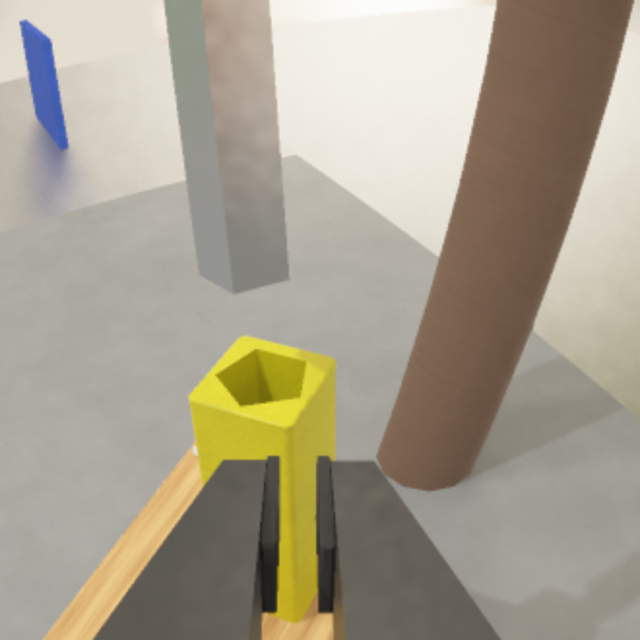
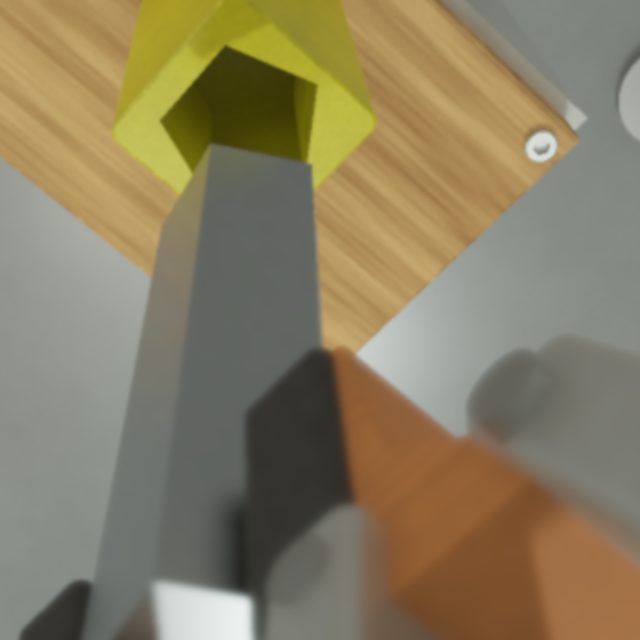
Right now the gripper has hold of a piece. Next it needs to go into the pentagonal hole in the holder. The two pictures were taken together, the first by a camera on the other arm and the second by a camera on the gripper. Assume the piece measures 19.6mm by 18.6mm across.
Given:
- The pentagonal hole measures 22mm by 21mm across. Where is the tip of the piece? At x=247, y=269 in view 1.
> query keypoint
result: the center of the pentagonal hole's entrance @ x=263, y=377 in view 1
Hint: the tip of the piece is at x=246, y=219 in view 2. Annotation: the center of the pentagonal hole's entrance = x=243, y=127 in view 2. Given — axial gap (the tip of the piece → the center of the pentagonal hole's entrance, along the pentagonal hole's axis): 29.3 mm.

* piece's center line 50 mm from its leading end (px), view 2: x=233, y=433
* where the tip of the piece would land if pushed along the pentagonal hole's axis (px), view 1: x=255, y=378
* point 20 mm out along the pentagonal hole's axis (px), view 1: x=258, y=304
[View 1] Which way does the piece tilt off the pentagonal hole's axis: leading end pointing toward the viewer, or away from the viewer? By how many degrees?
toward, 1.7°
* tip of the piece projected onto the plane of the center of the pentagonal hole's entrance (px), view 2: x=243, y=141
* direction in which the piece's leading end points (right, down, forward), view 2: [0.08, -0.53, 0.85]
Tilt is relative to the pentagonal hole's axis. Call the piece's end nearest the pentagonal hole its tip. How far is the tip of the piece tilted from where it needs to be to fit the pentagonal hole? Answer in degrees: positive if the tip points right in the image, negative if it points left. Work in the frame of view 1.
+1.6°
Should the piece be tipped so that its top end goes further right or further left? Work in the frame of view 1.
right
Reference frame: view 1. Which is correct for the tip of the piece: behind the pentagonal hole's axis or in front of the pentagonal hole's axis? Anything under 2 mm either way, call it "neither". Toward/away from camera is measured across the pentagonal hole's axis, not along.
neither
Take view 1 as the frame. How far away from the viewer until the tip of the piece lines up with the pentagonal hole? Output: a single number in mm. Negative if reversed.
0.5
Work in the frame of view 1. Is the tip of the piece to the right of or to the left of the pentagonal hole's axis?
left
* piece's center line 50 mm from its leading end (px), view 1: x=224, y=36
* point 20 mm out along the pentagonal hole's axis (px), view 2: x=244, y=177
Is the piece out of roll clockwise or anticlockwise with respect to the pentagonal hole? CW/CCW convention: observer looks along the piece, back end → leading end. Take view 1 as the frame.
anticlockwise
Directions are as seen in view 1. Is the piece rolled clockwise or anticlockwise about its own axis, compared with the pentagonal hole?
anticlockwise
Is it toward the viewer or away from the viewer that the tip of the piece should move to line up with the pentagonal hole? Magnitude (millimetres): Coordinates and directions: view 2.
toward, 1.9 mm
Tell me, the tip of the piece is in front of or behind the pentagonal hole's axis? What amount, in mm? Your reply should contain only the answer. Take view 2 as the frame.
behind, 1.9 mm
